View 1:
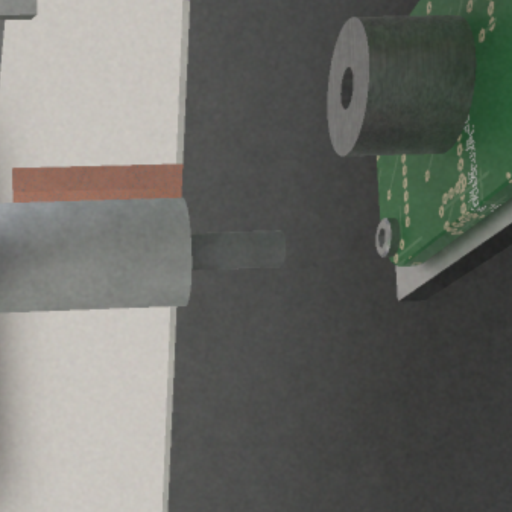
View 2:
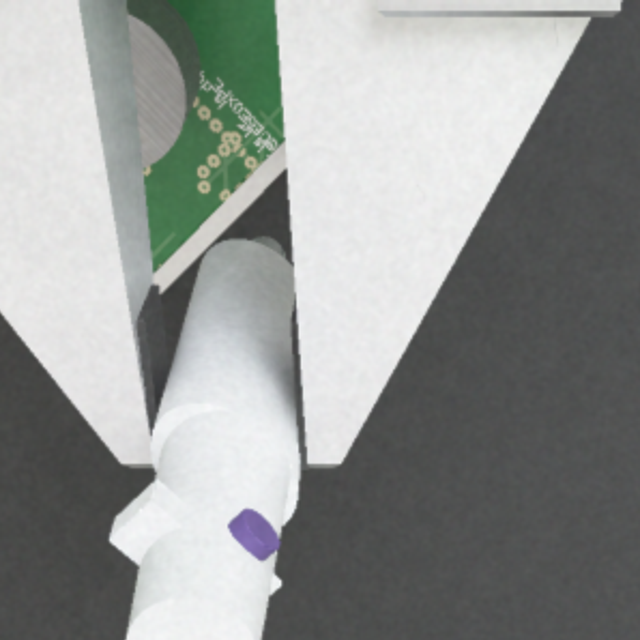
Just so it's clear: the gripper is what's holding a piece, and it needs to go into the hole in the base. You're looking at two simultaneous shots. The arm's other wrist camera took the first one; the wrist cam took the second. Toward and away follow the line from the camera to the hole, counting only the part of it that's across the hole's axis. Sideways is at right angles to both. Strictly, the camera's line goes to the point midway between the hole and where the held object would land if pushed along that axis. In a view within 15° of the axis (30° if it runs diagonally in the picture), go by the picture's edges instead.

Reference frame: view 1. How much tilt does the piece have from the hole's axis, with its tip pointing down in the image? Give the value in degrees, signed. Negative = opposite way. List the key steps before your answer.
Tip at [281, 248]
30 mm back along its center line: [60, 256]
If it were straight, that would be at [60, 255]
The difference has a component of 0.6 px down in the image
At about 7.71 px/mm, that's 0.6 / 7.71 = 0.1 mm
Its rear end leans asin(0.1 / 30) = 0° that way
=> 0
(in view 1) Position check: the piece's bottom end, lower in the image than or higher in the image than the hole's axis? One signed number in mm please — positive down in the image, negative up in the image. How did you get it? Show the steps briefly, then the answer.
Tip at [281, 248], hole at [346, 88]
Gap along the axis ≈ 11.5 mm
Pushed straight in, it lands at [364, 246]
Its miss has a component of 158.9 px down in the image
Scale that way ≈ 7.68 px/mm
Offset = 158.9 / 7.68 = 20.7 mm
=> 20.7
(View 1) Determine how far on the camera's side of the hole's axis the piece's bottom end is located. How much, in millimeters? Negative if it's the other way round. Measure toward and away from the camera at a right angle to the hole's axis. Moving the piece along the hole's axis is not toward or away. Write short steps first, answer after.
View 1: tip at [281, 248], hole at [346, 88]
View 2: tip at [264, 256], hole at [110, 93]
Let g be the gap along the axis, d the offset away from view 1's camera, and s the offset downward in view 1
s ≈ 20.7 mm
In view 1 it looks 7.0 mm out along the axis: 0.95 g + 0.31 d - 0.02 s = 7.0
In view 2 it looks 3.0 mm out along the axis: 0.3 g + 0.84 d + 0.45 s = 3.0
Solving: g = 11.6 mm, d = -11.7 mm
=> 11.7
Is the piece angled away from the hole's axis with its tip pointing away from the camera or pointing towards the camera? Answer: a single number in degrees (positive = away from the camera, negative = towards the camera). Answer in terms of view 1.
1
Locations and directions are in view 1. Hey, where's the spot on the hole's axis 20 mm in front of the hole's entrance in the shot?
[206, 91]
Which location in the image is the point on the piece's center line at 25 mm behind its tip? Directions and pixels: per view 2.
[249, 338]
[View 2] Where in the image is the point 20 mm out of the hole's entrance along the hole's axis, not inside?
[77, 141]
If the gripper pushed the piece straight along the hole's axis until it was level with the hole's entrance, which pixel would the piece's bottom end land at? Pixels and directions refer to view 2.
[272, 224]
